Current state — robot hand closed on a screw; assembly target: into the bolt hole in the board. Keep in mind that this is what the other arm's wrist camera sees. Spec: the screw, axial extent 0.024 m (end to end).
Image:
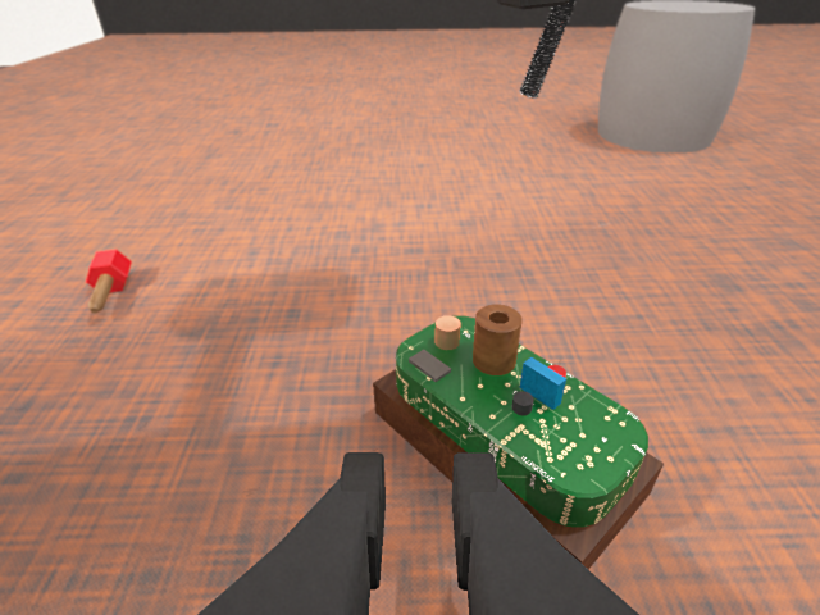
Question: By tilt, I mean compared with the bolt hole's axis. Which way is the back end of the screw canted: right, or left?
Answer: It's canted right.
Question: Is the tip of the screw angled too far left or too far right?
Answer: Too far left
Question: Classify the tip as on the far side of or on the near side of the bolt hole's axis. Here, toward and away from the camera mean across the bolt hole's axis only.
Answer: near side
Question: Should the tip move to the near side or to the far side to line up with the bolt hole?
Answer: far side
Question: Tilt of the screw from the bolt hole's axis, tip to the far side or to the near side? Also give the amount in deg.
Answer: far side, 1.0°
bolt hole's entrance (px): (499, 316)
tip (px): (528, 94)
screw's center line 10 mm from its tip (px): (550, 39)
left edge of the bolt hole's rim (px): (489, 315)
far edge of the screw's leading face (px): (528, 92)
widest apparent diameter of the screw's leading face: 21 px
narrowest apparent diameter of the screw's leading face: 5 px
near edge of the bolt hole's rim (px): (498, 322)
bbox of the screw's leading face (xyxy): [518, 90, 537, 99]
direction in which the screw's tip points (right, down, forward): [-0.26, 0.74, 0.62]
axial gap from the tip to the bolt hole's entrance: 56.0 mm
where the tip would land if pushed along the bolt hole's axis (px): (501, 323)
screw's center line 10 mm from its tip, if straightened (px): (534, 36)
